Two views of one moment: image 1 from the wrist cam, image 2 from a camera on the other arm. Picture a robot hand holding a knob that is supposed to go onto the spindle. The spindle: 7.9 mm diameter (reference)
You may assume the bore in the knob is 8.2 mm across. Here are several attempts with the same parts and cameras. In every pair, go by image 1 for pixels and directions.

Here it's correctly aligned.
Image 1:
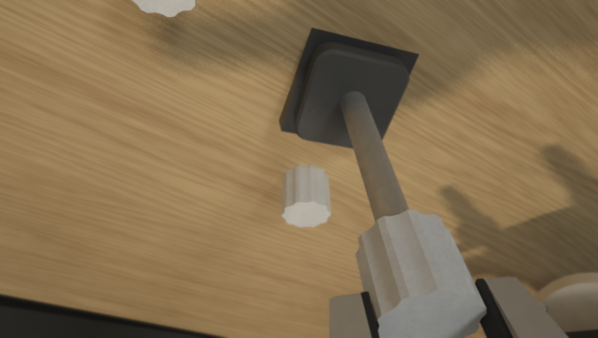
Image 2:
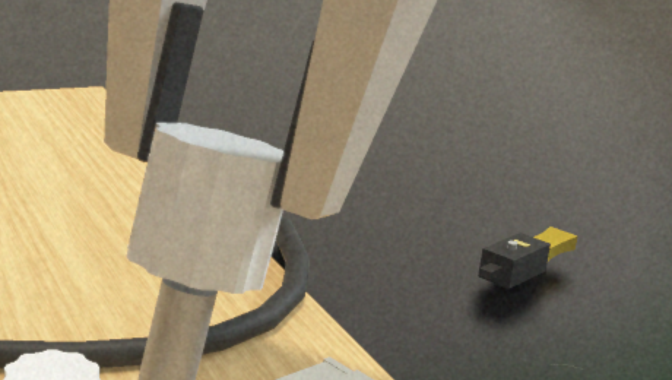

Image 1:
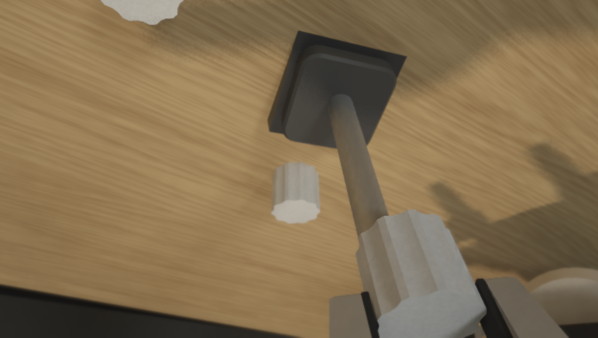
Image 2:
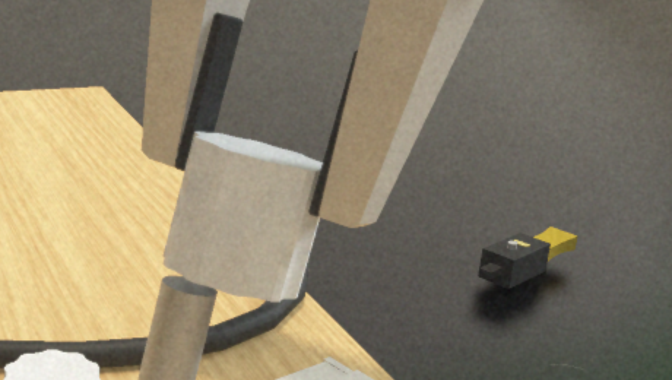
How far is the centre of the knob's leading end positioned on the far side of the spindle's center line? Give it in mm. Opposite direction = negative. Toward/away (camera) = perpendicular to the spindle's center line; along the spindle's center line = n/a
-2.0
